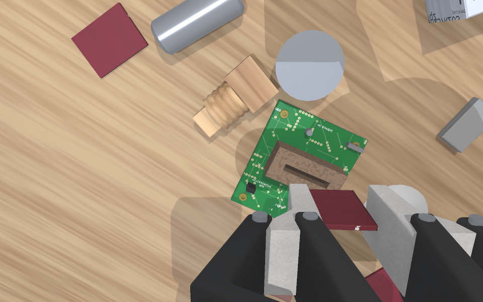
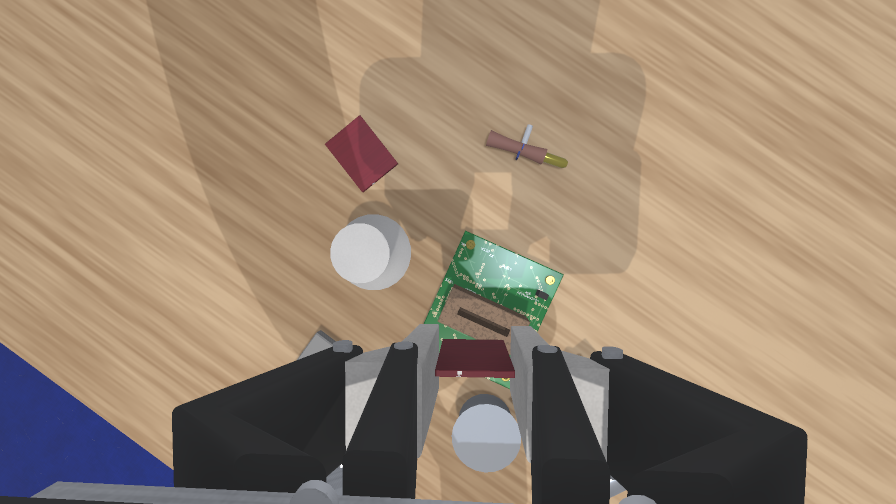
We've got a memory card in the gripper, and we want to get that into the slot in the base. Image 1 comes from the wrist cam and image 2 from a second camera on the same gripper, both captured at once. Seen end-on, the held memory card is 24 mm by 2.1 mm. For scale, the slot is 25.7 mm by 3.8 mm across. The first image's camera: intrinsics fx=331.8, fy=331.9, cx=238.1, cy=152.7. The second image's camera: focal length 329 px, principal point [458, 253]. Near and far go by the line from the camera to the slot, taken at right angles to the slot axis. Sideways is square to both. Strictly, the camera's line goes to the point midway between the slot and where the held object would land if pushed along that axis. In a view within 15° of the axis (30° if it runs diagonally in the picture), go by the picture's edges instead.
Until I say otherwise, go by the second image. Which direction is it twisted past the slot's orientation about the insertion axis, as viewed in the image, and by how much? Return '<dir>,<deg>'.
counterclockwise,24
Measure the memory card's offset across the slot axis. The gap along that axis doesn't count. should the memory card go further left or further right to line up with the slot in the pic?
further right
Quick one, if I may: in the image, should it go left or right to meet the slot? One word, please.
right
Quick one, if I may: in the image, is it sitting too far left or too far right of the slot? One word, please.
left
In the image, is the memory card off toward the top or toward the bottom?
Bottom
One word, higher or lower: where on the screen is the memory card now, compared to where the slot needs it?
lower
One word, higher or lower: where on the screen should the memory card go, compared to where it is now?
higher
